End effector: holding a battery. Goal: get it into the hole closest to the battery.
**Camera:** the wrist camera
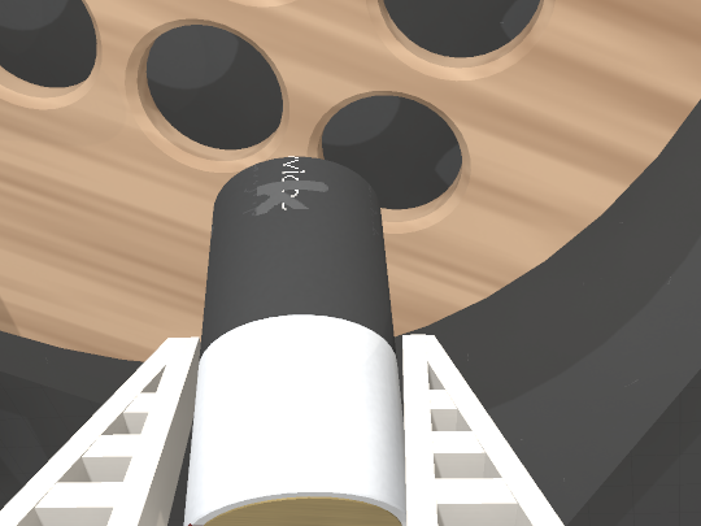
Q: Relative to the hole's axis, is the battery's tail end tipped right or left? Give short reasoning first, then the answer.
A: Tip at (298, 215)
30 mm back along its center line: (299, 384)
If it were straight, that would be at (245, 350)
The difference has a component of 60.7 px right
At about 7.87 px/mm, that's 60.7 / 7.87 = 7.7 mm
Its tail end leans asin(7.7 / 30) = 15° that way, so its tip points left
Answer: Right

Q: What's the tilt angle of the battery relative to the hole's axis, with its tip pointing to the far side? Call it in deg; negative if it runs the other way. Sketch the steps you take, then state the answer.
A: If it were straight, the battery would be seen about 37° from end-on
It's seen about 47° from end-on
Its tail end leans 47 - 37 = 10° to the far side, so its tip points to the near side
Answer: -10

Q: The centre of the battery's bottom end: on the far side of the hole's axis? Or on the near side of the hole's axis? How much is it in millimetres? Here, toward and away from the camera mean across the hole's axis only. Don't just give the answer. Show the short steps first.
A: Tip at (298, 215), hole at (388, 166)
Gap along the axis ≈ 26.2 mm
Pushed straight in, it lands at (328, 136)
Its miss has a component of 10.9 px to the near side
Scale that way ≈ 4.64 px/mm
Offset = 10.9 / 4.64 = 2.3 mm
Answer: 2.3 mm to the near side
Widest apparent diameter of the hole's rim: 147 px
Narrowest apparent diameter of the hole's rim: 126 px
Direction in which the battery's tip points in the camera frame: [-0.08, -0.73, 0.67]
